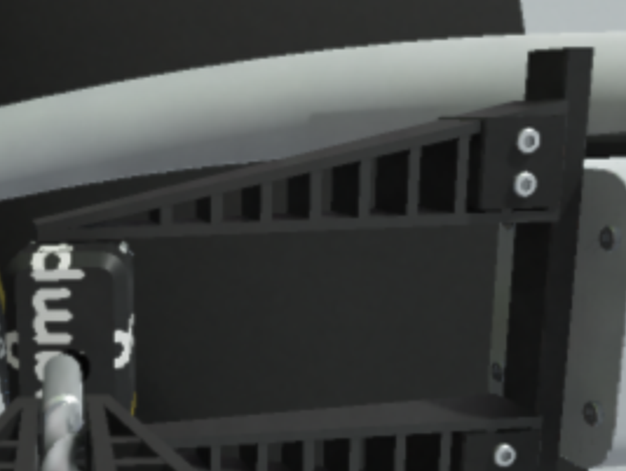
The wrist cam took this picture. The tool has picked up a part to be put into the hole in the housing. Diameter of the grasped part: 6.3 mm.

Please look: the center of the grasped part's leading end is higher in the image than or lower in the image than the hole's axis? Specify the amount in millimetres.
Higher, 1.1 mm

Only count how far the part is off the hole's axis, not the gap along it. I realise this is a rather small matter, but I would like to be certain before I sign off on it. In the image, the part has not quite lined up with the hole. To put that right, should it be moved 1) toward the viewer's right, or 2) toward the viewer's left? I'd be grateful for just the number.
1

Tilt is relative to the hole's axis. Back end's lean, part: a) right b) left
a

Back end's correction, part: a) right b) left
b

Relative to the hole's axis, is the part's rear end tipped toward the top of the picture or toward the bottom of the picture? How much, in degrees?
Down, 0.1°

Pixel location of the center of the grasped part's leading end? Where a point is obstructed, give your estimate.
[61, 371]

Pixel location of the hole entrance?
[71, 367]

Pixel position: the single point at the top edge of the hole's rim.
[71, 349]

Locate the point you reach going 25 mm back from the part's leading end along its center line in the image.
[63, 412]

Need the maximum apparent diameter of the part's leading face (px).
30 px

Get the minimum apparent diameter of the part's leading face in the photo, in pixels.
29 px

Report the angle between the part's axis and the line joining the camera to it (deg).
14.1°

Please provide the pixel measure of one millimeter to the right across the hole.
5.6

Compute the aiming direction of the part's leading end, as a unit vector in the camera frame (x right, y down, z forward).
[-0.03, -0.26, 0.97]

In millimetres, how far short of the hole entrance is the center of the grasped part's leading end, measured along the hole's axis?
Unclear when looking along the axis: probably 0 to 12 mm. A look from the side would settle it.

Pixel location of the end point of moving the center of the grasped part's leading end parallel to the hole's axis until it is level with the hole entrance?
[65, 361]
